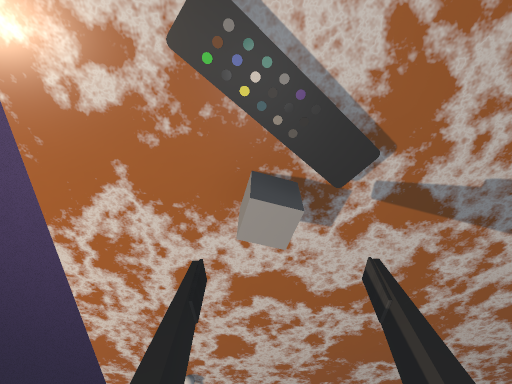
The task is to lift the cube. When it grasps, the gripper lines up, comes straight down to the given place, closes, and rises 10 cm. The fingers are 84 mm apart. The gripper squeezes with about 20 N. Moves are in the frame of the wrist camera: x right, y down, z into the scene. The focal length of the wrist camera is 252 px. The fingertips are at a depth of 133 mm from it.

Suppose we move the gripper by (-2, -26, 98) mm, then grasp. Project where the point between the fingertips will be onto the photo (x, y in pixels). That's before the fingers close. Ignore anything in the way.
(270, 208)

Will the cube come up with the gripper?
Yes

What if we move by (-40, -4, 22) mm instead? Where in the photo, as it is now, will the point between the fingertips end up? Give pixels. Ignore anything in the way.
(215, 251)

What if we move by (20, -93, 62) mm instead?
(301, 123)

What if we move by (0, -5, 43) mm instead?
(277, 242)

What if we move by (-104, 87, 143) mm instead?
(175, 307)

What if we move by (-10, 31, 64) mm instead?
(261, 282)

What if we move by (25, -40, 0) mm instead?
(330, 192)

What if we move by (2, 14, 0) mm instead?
(287, 294)

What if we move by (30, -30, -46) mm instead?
(385, 223)
